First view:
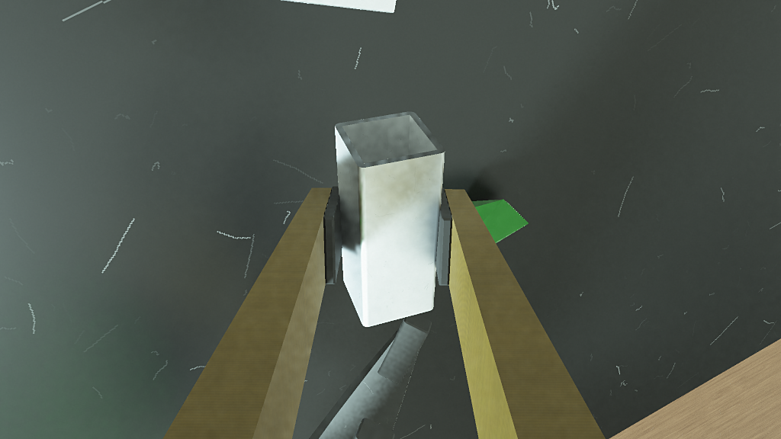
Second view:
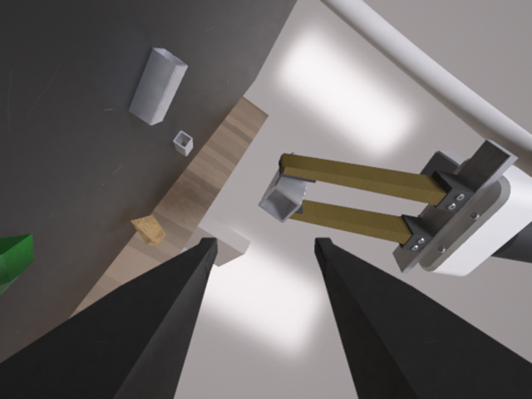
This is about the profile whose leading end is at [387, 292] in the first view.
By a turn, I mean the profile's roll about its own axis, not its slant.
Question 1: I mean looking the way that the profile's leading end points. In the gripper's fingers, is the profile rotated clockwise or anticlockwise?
anticlockwise
